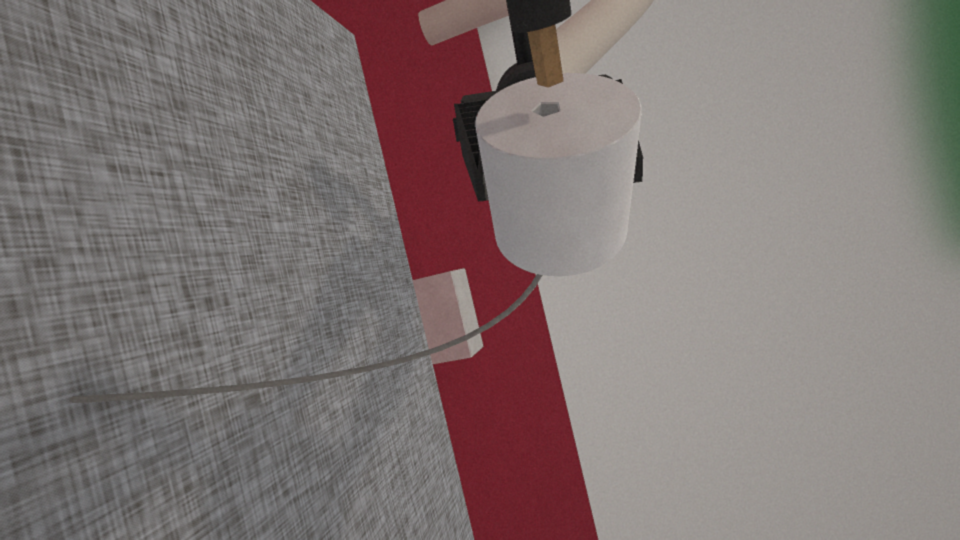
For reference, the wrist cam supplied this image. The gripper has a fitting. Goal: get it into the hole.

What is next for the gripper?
Swing the fitting's back end 7° to the right and 5° toward the viewer, pivoting on its tip. Shift the fitting 2 mm to the left. Then guide it straight in.
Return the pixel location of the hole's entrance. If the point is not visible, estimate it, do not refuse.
(546, 108)
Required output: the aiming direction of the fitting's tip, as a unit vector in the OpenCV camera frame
[0.27, 0.71, 0.65]
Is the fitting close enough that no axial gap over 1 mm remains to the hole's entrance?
no
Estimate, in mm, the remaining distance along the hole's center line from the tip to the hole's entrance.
9 mm
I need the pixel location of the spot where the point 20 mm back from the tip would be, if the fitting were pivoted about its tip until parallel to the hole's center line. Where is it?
(549, 15)
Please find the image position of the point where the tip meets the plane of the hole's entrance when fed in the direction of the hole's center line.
(552, 108)
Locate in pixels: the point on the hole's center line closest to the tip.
(545, 82)
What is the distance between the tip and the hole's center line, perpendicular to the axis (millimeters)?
2 mm
